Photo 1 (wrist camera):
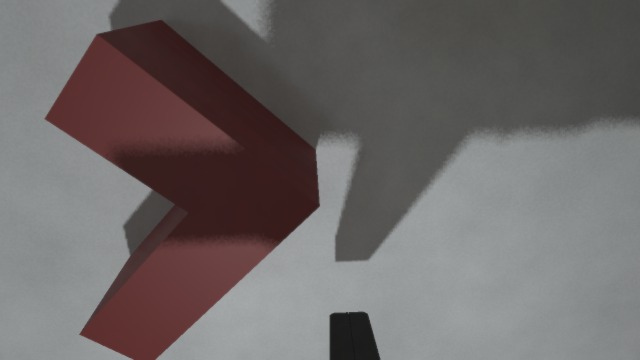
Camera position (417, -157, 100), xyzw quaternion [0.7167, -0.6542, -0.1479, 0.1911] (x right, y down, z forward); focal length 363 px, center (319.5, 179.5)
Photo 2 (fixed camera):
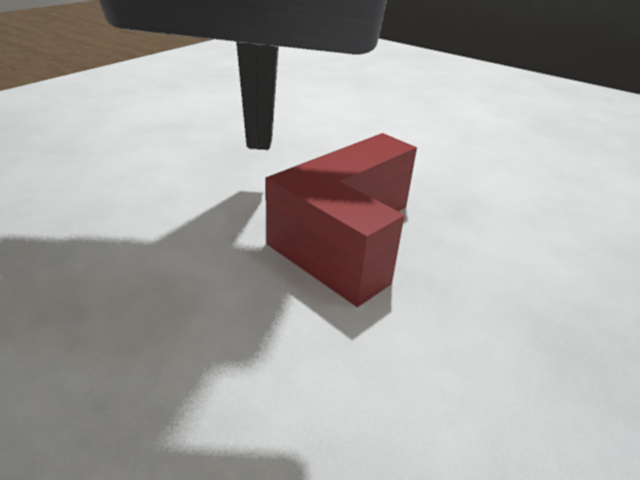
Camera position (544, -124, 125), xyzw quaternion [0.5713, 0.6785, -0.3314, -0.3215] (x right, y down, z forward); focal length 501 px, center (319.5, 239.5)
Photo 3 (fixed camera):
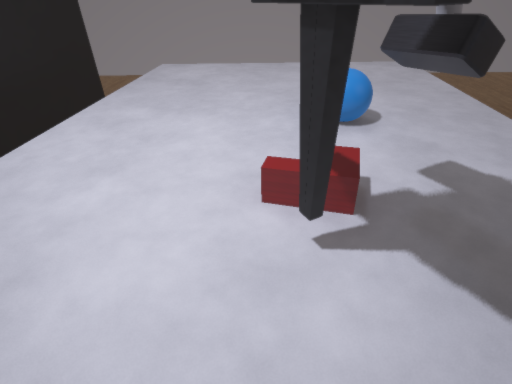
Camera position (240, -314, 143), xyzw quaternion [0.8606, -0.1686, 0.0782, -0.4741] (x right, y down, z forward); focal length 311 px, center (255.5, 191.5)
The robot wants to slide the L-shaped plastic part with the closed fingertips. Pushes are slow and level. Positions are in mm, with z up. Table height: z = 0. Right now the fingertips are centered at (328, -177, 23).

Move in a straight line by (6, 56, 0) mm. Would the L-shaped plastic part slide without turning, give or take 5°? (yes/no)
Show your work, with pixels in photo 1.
The push goes from (347, 321) to (158, 299).
In photo 1, it goes mostly left.
The center of mass is at (196, 202). Projected to the push's height, it's at (189, 216).
The push's line passes below the center of mass.
Pushing left, below the center of mass, turns it clockwise.
Answer: no
